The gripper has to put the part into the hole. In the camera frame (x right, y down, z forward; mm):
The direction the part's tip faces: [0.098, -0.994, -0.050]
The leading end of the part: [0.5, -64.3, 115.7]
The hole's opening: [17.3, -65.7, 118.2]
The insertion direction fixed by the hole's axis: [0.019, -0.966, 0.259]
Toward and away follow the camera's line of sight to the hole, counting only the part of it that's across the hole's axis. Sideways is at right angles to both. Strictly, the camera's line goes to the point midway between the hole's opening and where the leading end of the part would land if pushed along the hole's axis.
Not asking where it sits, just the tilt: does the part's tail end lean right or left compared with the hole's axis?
Left
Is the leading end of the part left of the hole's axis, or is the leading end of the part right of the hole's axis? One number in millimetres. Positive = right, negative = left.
-16.6
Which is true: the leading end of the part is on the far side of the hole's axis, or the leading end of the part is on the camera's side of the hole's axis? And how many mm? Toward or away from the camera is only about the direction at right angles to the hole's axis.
Camera's side, 3.3 mm
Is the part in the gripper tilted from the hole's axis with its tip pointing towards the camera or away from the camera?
Towards
